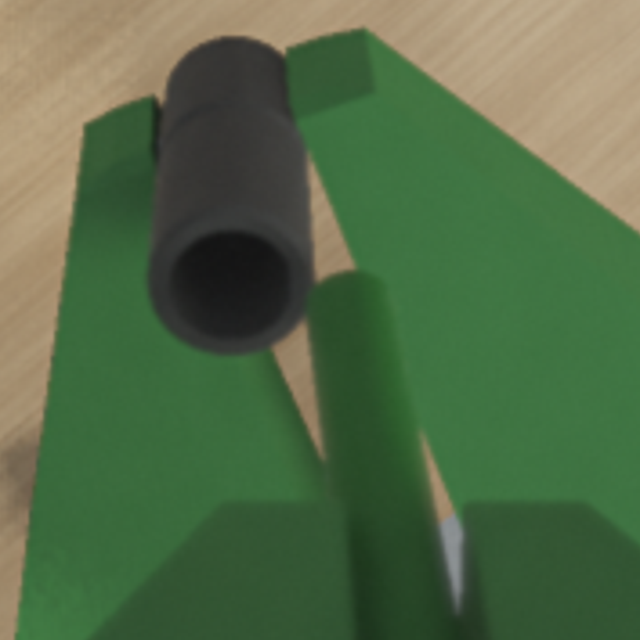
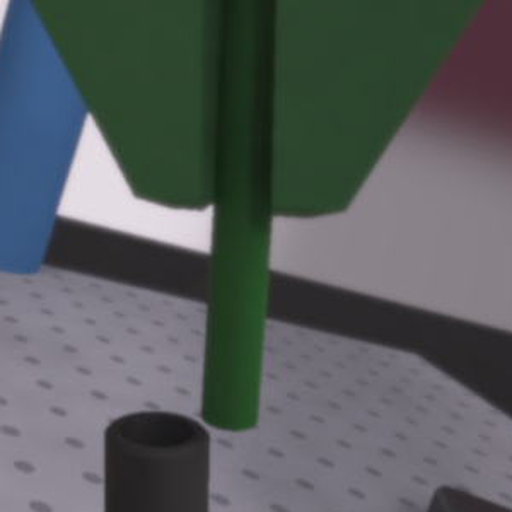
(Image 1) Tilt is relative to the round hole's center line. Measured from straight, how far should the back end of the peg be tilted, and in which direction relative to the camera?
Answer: 3°, toward the camera

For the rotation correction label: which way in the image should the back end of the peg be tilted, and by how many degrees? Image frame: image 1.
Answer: Left, 3°

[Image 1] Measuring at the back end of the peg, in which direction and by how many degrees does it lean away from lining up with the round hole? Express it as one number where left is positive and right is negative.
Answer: -3°

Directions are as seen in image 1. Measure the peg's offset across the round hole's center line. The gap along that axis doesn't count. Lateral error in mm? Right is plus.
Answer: 6.1 mm

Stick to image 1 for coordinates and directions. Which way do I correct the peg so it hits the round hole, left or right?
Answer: left
